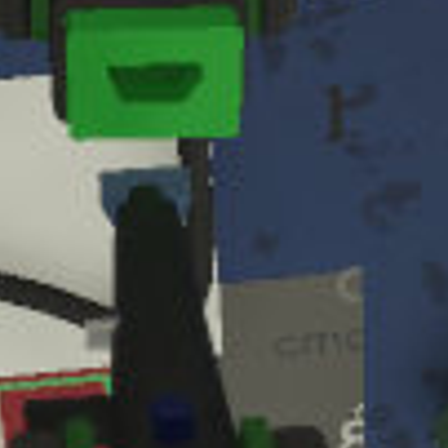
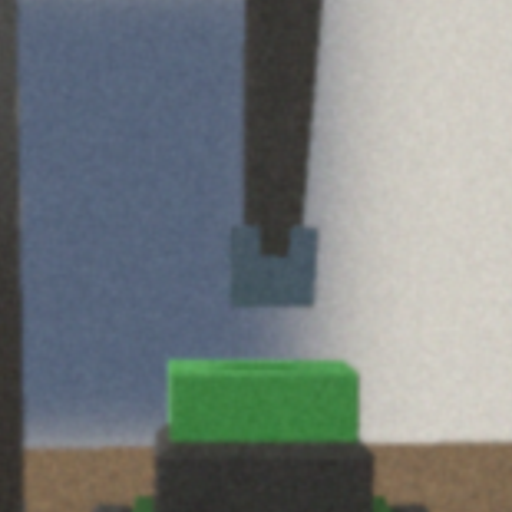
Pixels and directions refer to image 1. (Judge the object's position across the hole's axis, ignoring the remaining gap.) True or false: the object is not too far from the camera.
False

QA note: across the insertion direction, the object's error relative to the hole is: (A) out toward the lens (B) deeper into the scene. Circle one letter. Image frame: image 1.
B

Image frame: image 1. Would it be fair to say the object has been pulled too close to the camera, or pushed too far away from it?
pushed

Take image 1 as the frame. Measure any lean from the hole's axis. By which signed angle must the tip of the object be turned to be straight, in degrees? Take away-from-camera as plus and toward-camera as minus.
-3.4°

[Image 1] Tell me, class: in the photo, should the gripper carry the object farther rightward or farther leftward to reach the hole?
It should carry it farther rightward.
